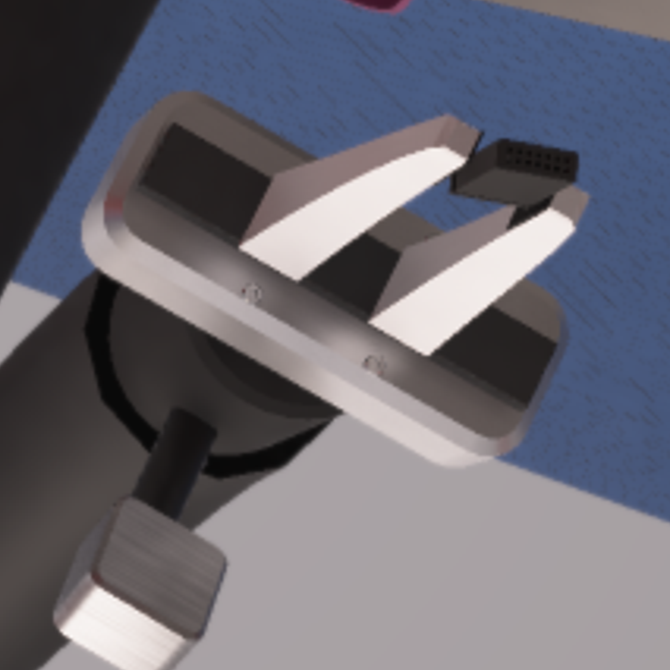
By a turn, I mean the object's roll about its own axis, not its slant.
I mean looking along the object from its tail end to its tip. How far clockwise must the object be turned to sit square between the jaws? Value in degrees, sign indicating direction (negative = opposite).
-19.7
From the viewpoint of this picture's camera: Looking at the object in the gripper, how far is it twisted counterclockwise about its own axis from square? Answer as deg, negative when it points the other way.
19.7
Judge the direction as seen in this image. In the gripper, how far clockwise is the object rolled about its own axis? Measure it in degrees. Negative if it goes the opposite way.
-19.7
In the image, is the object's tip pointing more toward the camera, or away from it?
toward
